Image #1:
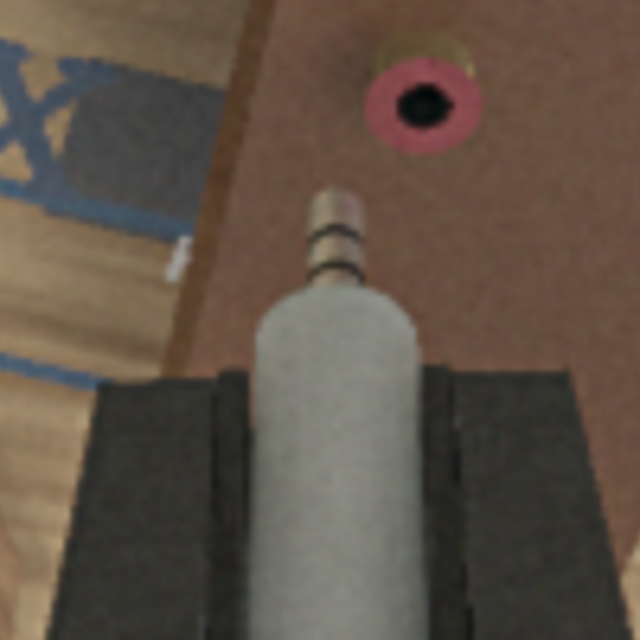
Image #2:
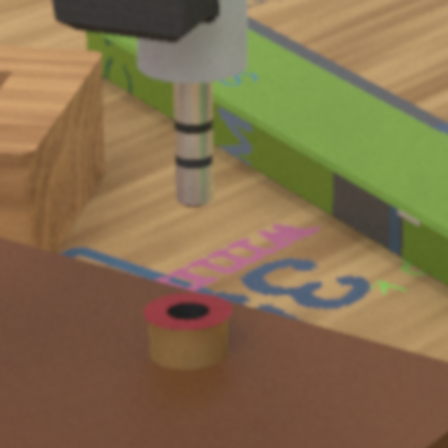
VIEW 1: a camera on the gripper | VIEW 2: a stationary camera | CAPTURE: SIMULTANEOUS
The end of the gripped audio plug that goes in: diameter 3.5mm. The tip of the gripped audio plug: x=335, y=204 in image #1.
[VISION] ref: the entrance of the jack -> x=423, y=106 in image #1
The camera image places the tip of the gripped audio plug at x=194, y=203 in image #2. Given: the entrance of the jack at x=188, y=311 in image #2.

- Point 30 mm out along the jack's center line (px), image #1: x=445, y=409
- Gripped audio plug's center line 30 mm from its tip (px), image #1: x=336, y=536
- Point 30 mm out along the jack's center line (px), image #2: x=183, y=8
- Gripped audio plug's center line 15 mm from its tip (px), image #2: x=192, y=54
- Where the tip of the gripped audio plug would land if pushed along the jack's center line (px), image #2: x=195, y=282
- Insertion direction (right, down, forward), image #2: [-0.06, 0.94, 0.34]
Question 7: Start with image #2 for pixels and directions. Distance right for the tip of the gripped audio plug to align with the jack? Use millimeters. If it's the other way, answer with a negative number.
-0.8
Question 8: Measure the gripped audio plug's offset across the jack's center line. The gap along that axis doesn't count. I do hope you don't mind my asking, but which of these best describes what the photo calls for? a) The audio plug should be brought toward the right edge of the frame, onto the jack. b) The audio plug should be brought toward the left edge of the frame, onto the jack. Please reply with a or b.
b
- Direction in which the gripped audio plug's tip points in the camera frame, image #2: [-0.06, 0.94, 0.34]
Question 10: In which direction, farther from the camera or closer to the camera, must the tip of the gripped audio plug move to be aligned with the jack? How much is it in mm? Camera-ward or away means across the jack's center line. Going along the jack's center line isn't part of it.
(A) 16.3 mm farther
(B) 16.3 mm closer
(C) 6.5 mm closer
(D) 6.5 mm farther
C
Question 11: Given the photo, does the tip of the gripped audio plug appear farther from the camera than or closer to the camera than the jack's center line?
Farther
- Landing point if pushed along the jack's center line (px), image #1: x=334, y=130
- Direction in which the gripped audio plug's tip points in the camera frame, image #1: [0.07, -0.60, 0.80]
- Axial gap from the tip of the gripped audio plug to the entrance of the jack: 8.2 mm
